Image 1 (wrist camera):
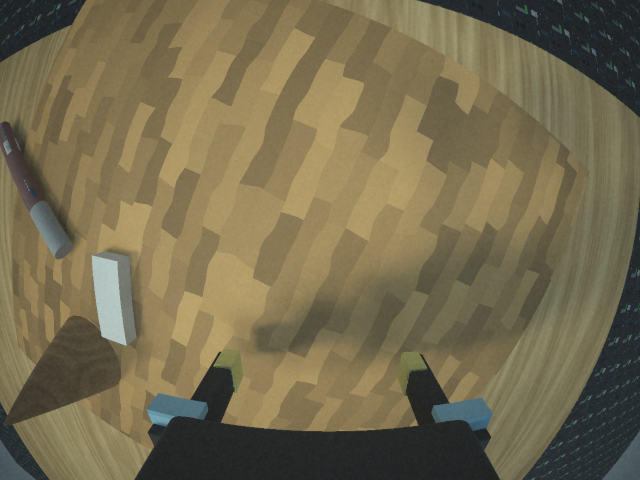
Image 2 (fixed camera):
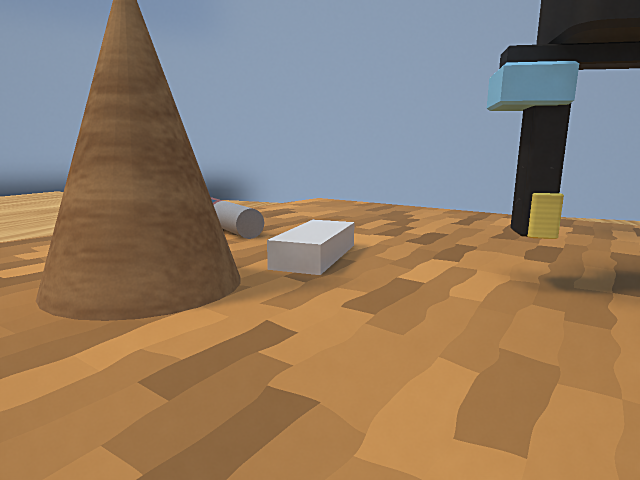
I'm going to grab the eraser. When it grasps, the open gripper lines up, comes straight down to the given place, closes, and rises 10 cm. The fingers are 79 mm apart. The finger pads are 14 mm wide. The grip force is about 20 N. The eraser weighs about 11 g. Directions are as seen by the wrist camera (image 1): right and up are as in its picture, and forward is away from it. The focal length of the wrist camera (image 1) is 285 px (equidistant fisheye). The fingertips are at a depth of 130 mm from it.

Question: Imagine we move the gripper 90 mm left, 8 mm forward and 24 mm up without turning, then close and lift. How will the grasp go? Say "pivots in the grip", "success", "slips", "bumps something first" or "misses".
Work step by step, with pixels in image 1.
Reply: Open fingertips: (109, 302) and (222, 315)
Their height above the table: 7 mm
Way in: a finger hits the eraser at (106, 316).
Answer: bumps something first

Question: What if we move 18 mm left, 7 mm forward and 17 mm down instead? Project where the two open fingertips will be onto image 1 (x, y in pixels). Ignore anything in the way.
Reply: (217, 383) and (361, 390)
